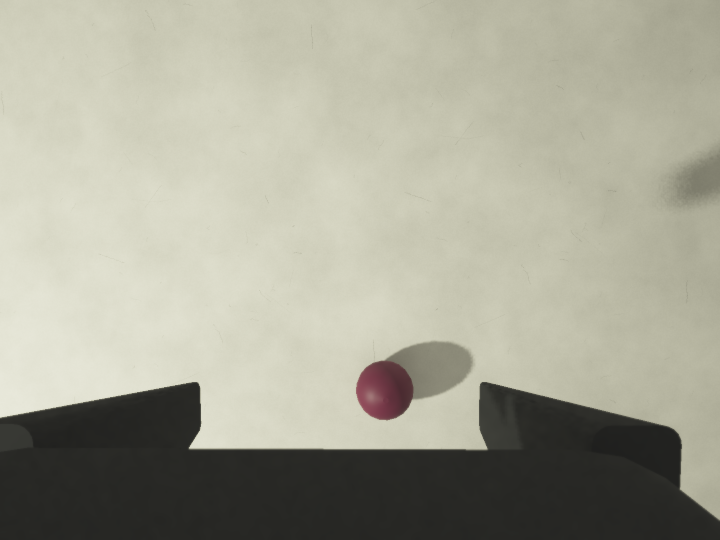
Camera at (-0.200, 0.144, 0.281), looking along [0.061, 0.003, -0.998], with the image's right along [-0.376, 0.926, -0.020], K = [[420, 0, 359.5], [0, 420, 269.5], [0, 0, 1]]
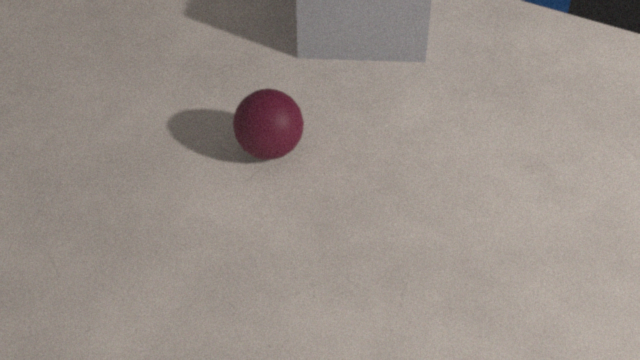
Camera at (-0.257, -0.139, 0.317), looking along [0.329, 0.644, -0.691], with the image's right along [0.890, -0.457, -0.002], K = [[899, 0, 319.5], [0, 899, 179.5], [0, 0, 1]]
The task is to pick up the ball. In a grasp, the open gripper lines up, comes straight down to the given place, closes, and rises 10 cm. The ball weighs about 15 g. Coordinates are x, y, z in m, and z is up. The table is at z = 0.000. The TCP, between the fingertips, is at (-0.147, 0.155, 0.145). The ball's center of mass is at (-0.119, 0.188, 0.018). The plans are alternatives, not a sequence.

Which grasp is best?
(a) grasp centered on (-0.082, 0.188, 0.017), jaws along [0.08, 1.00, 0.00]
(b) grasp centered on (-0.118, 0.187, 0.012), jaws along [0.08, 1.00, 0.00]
(b)

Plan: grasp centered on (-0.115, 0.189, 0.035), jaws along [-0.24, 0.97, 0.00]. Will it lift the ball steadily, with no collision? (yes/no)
no

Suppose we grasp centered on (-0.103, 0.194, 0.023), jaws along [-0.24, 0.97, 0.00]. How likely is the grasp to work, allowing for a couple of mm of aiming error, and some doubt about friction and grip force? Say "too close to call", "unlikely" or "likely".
too close to call

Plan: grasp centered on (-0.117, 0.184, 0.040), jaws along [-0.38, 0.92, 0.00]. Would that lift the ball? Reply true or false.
false

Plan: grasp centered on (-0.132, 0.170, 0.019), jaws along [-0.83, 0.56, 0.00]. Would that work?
No.

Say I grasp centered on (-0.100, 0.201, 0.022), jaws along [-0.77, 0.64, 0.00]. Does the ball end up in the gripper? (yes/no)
no

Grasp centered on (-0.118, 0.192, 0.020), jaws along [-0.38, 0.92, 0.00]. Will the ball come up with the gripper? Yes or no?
Yes

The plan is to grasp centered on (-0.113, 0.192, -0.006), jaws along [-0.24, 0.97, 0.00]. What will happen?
A finger hits the table on the way in.

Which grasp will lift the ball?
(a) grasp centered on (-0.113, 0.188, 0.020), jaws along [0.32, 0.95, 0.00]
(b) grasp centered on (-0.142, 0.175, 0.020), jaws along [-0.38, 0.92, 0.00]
(a)
